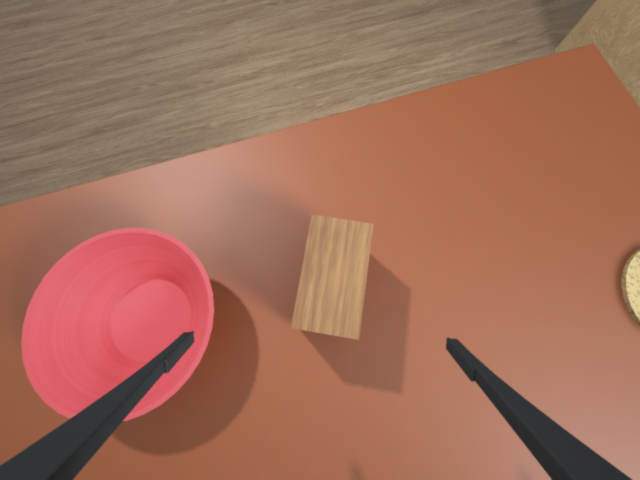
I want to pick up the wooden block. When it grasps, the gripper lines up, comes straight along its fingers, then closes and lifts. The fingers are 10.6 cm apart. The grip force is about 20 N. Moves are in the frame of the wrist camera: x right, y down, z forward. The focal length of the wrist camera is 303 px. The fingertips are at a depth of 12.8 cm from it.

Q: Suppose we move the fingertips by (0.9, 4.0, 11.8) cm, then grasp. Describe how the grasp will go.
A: The fingers miss it, and close on air.

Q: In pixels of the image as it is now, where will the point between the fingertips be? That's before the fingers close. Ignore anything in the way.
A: (331, 340)

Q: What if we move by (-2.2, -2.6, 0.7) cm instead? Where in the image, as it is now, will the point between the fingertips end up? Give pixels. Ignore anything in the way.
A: (269, 276)

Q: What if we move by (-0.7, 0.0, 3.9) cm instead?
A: (306, 315)
